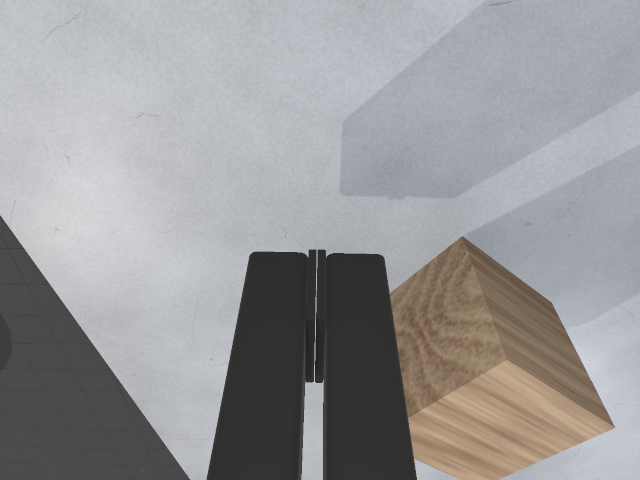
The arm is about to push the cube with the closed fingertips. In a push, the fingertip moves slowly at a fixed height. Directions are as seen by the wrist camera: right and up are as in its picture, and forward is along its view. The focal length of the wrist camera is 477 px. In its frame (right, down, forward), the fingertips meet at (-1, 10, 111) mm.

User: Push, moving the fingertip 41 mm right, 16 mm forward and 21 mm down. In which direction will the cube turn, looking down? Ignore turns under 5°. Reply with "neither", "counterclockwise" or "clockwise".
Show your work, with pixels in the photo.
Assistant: The push goes from (316, 282) to (471, 355).
In the photo, it goes mostly right.
The center of mass is at (470, 363). Projected to the push's height, it's at (474, 374).
The push's line passes above the center of mass.
Pushing right, above the center of mass, turns it clockwise.
Answer: clockwise

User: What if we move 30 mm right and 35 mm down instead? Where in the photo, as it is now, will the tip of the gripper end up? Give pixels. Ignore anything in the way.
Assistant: (445, 431)

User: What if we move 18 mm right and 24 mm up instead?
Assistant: (395, 179)

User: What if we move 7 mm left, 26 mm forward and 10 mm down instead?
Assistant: (292, 308)
